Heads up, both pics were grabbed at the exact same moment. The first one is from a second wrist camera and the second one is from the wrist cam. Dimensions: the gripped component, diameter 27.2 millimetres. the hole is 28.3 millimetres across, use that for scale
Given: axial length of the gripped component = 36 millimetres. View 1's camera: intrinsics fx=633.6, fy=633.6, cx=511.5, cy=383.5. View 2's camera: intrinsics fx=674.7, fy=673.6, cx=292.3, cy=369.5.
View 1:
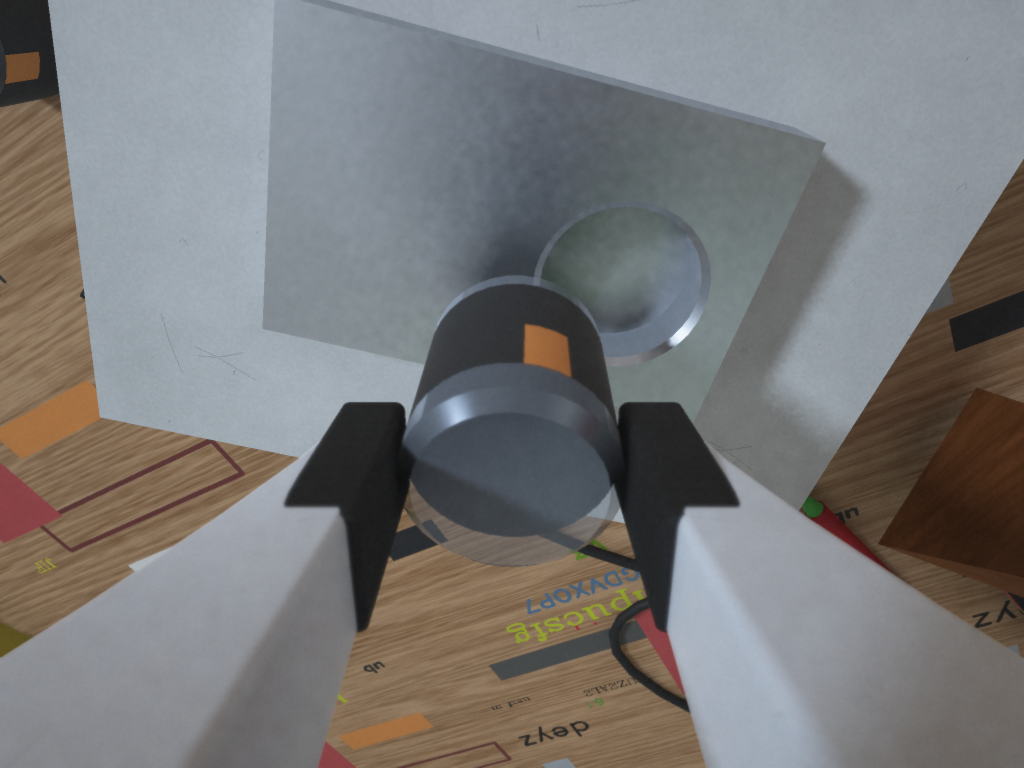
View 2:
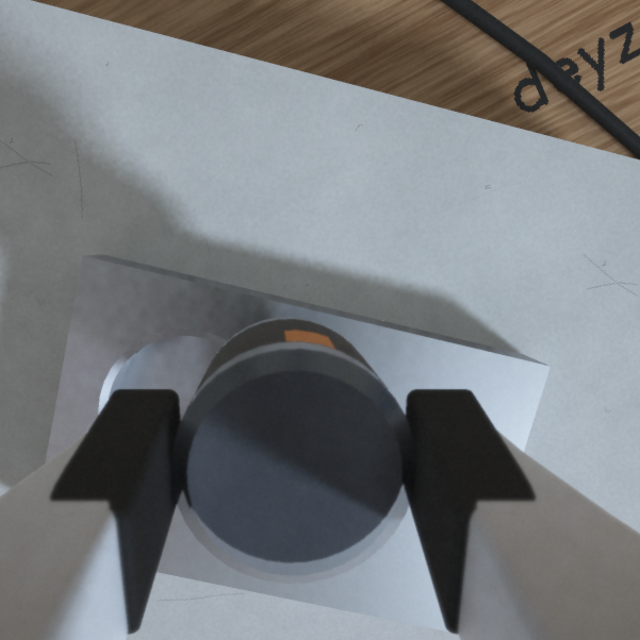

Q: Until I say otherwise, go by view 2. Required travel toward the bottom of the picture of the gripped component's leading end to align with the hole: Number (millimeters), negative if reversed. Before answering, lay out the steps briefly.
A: Leading end at (287, 400), hole at (185, 415)
Gap along the axis ≈ 12.1 mm
Pushed straight in, it lands at (286, 384)
Its miss has a component of 30.2 px toward the top of the picture
Scale that way ≈ 5.48 px/mm
Offset = 30.2 / 5.48 = 5.5 mm
Answer: +5.5

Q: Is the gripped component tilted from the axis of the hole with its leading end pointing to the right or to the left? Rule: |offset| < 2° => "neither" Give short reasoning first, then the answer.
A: Leading end at (287, 400)
30 mm back along its center line: (293, 459)
If it were straight, that would be at (293, 459)
The difference has a component of 0.0 px to the right
At about 8.62 px/mm, that's 0.0 / 8.62 = 0.0 mm
Its back end leans asin(0.0 / 30) = 0° that way
Answer: neither
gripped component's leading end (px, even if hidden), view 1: (517, 349)
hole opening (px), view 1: (620, 289)
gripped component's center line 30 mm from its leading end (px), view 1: (511, 463)
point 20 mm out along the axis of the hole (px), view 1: (636, 342)
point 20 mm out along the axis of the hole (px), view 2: (169, 449)
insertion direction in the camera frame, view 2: [-0.03, -0.18, 0.98]
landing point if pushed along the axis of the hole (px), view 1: (518, 317)
